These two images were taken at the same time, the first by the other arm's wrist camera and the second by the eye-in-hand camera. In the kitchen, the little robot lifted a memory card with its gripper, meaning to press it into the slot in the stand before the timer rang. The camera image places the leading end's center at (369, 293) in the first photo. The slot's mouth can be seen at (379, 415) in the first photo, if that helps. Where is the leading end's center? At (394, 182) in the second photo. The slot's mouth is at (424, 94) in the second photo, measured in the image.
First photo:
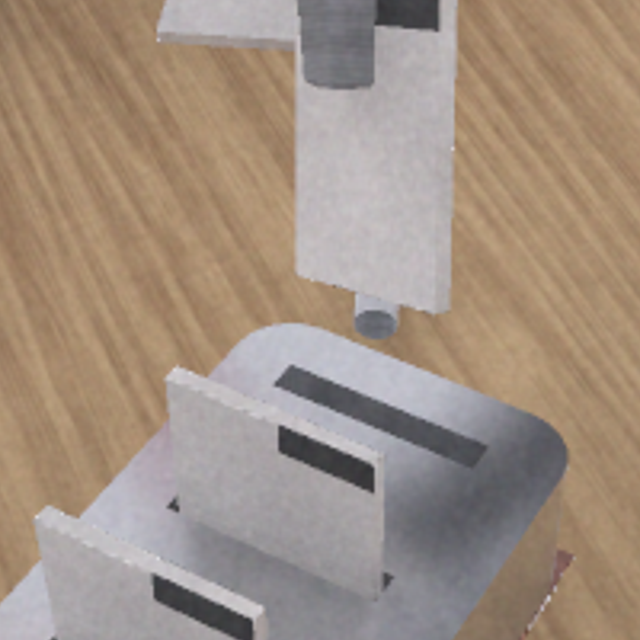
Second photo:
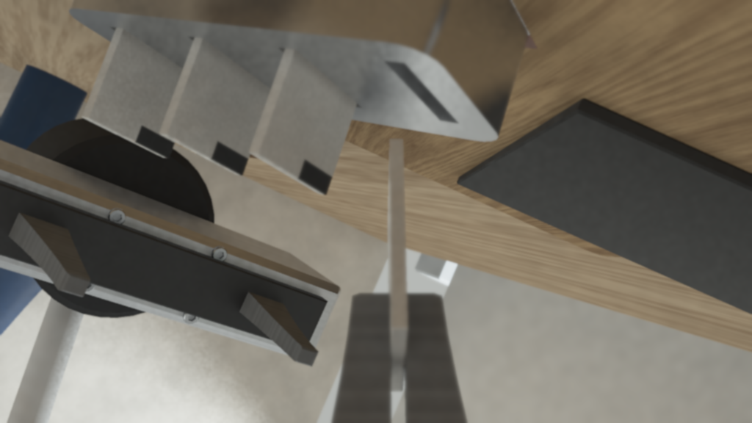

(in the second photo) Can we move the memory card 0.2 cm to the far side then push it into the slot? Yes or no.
No. Swing the memory card's tail end 15° left and 26° to the far side, pivoting on its leading end. Turn it 23° counterclockwise, as seen from its tail end. Then make that move, and guide it straight in.
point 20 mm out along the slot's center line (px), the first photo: (381, 282)
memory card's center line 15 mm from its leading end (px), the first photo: (371, 152)
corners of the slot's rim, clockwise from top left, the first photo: (290, 364), (489, 446), (472, 469), (272, 385)
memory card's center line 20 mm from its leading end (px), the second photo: (396, 289)
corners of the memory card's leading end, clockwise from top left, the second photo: (389, 138), (403, 138), (399, 221), (387, 221)
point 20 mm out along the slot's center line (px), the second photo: (389, 202)
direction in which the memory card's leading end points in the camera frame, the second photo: [0.00, -0.84, 0.55]
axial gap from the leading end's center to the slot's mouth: 1.7 cm
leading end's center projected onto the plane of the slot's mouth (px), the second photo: (424, 90)
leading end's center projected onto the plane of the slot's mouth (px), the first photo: (368, 404)
